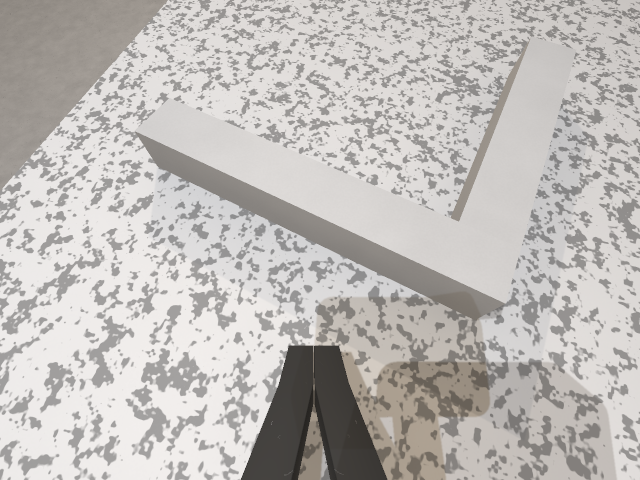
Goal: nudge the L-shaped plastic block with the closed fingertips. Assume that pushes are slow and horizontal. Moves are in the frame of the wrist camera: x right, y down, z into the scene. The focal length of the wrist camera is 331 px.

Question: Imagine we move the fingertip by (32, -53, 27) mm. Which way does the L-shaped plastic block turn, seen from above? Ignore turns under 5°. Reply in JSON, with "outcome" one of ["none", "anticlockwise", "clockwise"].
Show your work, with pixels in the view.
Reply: The push goes from (313, 355) to (387, 211).
In the view, it goes mostly up.
The center of mass is at (407, 172).
The push's line passes through the center of mass.
Pushing up, through the center of mass, slides it with almost no turn.
Answer: {"outcome": "none"}

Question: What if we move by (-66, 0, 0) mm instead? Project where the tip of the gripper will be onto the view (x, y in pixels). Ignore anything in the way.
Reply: (128, 355)

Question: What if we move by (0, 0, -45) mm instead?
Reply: (310, 428)

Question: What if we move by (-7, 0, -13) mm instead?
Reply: (290, 370)
